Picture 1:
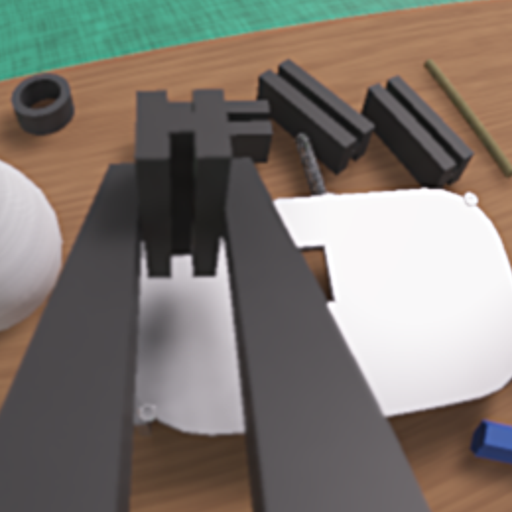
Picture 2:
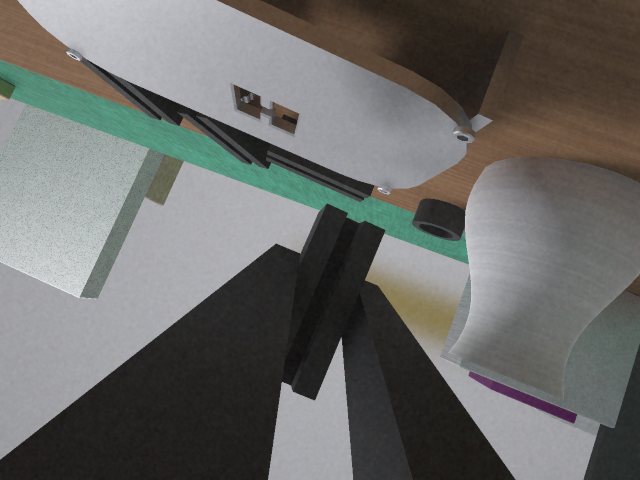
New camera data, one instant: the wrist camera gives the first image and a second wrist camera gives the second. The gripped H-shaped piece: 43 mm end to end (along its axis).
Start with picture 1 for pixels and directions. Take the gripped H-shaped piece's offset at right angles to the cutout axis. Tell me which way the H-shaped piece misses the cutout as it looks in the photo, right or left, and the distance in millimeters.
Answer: Left, 30 millimeters
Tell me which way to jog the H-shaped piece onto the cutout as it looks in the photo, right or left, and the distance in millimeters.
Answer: Right, 30 millimeters
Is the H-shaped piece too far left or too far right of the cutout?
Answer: left
